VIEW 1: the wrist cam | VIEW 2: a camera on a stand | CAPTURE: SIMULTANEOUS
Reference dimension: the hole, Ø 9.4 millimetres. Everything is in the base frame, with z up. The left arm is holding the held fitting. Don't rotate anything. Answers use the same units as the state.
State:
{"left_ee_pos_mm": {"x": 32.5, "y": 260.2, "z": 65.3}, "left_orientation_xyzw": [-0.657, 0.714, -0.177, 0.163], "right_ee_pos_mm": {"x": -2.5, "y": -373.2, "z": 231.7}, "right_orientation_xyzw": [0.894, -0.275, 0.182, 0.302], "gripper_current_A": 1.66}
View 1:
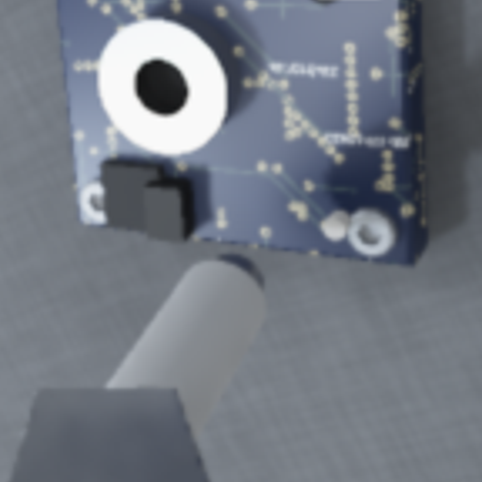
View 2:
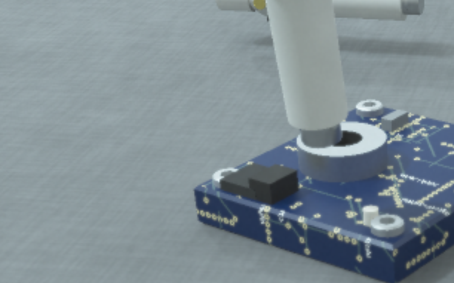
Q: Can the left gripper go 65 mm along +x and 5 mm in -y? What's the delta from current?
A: {"x": 65.0, "y": -5.0, "z": 0.0}

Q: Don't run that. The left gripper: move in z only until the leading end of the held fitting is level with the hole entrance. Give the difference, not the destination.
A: {"x": 0.0, "y": 0.0, "z": -11.1}

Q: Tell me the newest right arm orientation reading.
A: [0.894, -0.275, 0.182, 0.302]
